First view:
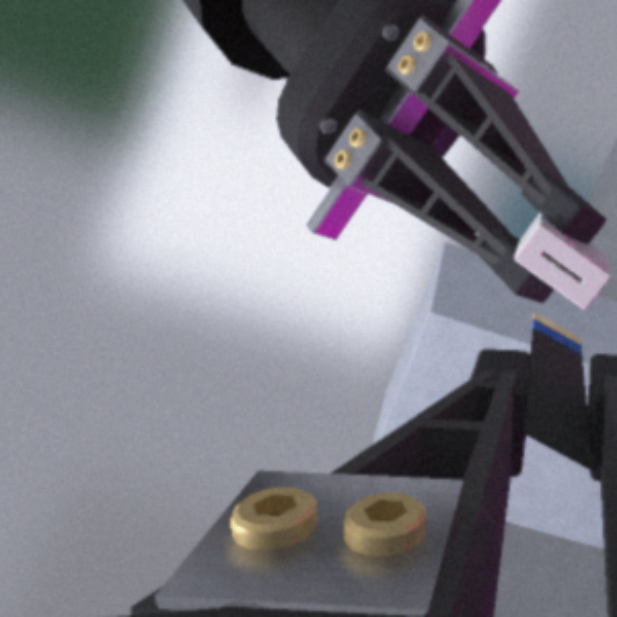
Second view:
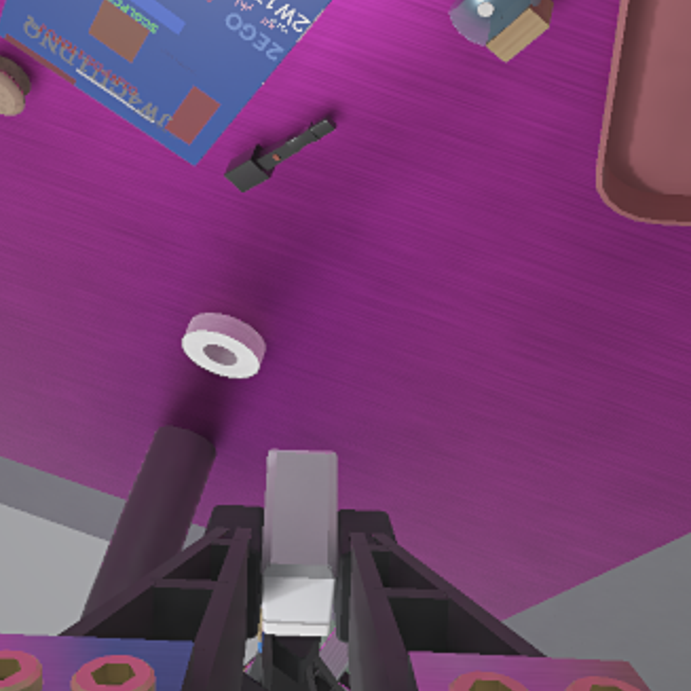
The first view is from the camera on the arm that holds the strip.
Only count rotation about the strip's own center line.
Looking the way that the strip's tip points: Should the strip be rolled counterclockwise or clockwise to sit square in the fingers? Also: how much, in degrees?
counterclockwise, 28°

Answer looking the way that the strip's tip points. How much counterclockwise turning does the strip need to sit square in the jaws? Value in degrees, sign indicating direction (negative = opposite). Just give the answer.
+28

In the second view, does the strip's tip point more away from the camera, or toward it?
toward

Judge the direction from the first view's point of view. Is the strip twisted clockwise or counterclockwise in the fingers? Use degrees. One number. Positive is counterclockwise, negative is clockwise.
-28
